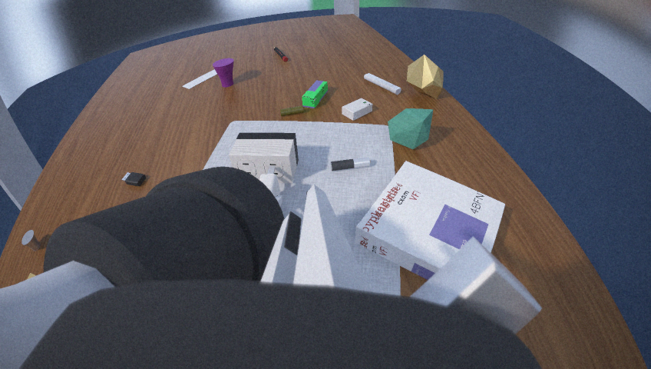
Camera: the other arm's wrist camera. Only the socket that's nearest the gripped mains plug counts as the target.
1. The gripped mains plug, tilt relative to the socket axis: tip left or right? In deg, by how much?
left, 3 degrees
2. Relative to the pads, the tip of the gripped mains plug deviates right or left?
left
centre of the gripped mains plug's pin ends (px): [273, 171]
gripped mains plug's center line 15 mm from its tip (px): [271, 180]
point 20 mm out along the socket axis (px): [269, 182]
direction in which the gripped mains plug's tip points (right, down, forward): [0.02, -0.68, 0.73]
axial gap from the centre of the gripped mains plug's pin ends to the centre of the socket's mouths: 3 mm
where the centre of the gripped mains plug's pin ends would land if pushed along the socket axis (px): [273, 169]
